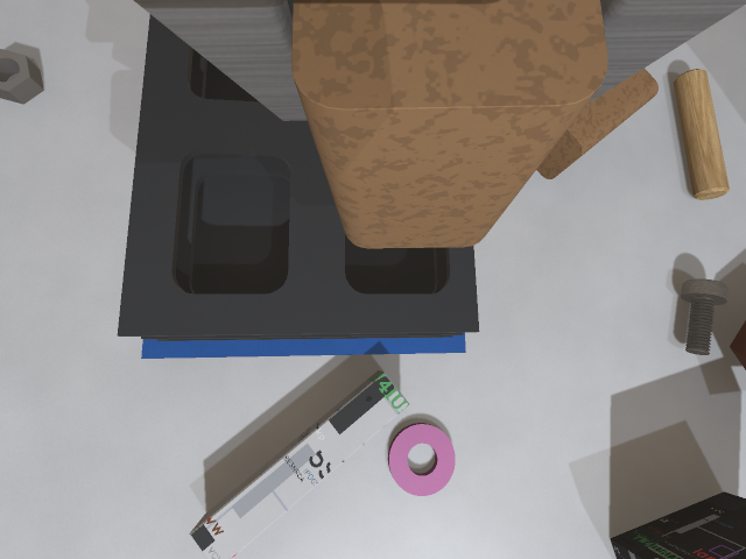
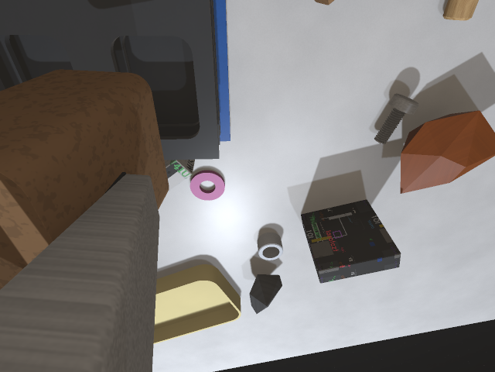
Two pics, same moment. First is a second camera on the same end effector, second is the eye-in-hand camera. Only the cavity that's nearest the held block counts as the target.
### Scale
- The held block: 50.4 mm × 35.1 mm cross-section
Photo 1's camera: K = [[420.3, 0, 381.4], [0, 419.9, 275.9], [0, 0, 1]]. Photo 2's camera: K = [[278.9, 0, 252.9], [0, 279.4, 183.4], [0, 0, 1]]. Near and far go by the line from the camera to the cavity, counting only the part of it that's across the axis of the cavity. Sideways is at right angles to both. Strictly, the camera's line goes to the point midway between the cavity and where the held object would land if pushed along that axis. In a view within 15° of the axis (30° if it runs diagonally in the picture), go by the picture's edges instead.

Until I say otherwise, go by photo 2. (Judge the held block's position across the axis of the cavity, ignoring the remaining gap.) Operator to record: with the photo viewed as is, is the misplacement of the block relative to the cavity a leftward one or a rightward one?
Leftward
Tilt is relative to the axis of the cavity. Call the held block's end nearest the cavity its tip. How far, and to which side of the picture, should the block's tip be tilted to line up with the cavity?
8° to the left
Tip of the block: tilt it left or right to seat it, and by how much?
Left by 8°
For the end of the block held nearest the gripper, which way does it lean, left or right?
left
